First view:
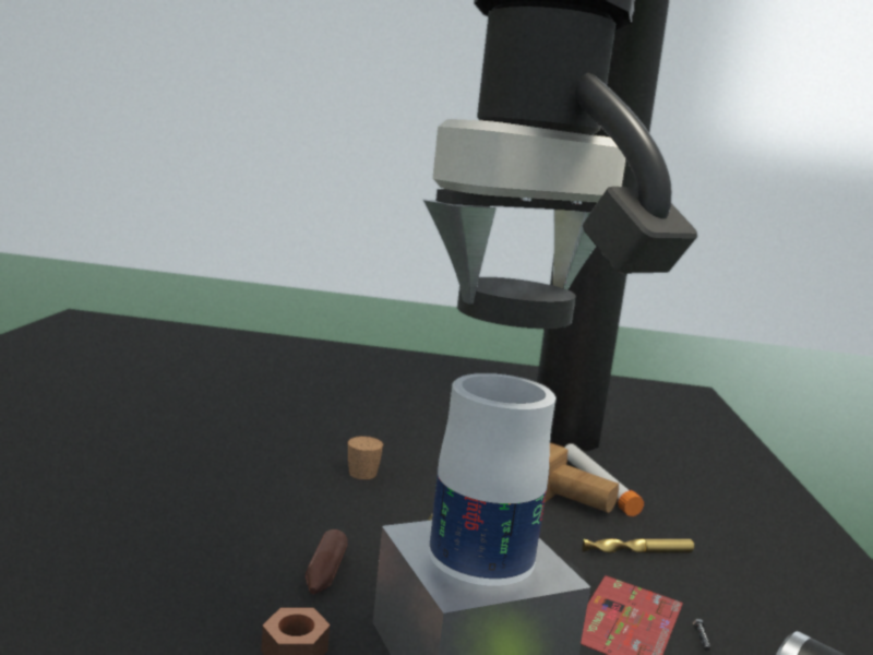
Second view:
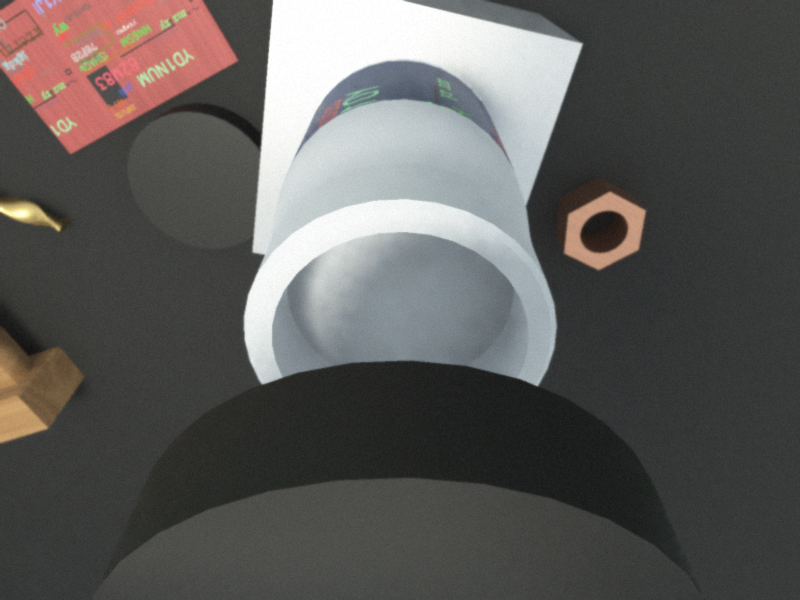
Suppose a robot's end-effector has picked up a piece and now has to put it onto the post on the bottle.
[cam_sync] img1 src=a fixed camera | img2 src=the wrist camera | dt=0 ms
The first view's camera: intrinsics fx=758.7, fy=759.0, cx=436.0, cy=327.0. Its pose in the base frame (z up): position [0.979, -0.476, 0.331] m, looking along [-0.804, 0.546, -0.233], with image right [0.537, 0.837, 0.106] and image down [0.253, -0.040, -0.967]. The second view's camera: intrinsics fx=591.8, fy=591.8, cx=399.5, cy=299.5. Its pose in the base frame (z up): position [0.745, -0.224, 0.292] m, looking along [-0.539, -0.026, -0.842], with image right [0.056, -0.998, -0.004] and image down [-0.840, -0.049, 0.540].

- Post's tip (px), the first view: (503, 389)
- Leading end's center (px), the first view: (513, 314)
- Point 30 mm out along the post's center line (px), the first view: (511, 334)
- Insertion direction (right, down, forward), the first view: [-0.11, 0.97, 0.23]
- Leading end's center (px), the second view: (399, 558)
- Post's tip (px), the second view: (400, 347)
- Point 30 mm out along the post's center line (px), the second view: (399, 483)
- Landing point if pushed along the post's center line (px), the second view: (400, 347)
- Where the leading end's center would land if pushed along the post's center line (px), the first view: (503, 389)

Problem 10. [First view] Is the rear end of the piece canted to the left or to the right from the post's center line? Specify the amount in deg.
0 degrees

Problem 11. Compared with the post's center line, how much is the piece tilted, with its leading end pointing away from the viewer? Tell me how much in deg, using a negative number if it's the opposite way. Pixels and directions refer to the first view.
0

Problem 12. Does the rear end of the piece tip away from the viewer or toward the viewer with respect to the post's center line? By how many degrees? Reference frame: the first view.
0 degrees
